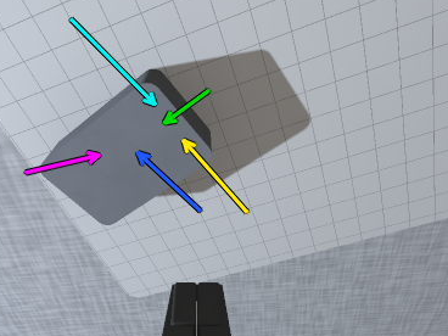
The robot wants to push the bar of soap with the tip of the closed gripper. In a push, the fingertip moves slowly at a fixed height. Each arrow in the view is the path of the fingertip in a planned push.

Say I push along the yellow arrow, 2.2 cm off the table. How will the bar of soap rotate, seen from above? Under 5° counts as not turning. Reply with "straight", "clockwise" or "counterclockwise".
counterclockwise
